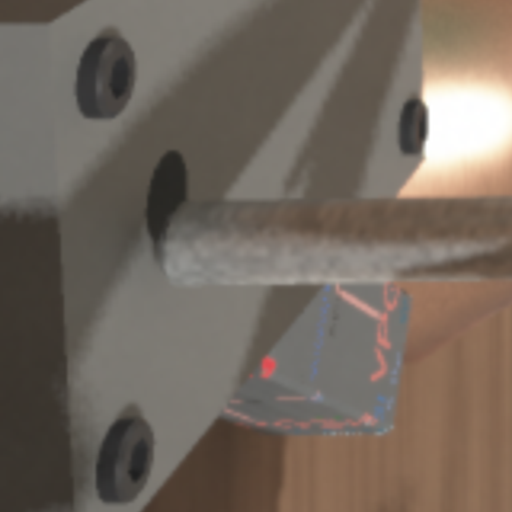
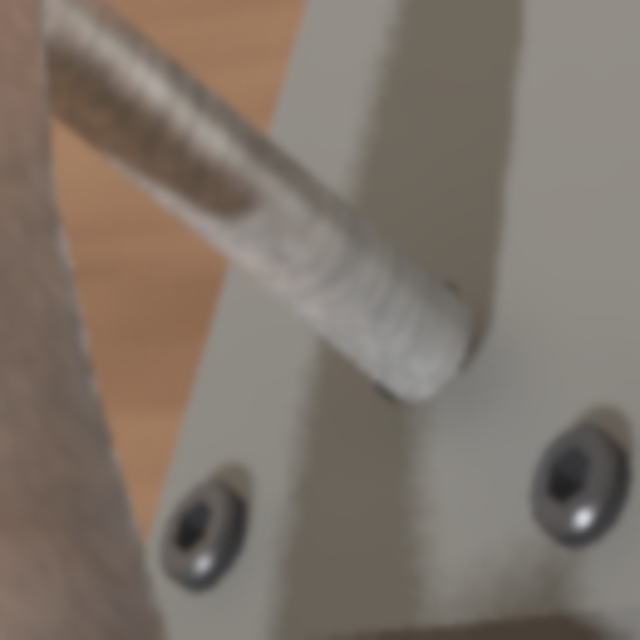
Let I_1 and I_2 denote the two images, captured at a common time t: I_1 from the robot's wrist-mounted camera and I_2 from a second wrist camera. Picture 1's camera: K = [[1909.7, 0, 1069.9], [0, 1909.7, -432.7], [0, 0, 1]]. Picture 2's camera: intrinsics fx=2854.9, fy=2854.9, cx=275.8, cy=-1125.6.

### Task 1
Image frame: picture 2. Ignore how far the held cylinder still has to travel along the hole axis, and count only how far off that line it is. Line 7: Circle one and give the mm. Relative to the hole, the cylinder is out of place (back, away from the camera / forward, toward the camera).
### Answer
Forward, toward the camera, 3 mm
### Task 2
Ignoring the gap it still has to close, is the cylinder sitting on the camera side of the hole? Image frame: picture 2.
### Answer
Yes
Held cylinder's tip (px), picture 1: (171, 243)
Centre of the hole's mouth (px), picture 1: (167, 197)
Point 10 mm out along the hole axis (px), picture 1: (306, 195)
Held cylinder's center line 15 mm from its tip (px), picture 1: (382, 239)
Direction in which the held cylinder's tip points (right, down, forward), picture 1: [-1.00, 0.01, -0.02]
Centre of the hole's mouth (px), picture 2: (418, 340)
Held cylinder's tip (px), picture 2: (438, 353)
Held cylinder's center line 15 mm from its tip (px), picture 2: (247, 197)
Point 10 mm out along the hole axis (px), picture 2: (294, 238)
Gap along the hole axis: 1 mm
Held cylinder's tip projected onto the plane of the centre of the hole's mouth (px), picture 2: (448, 362)
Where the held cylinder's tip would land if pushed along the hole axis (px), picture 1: (159, 243)
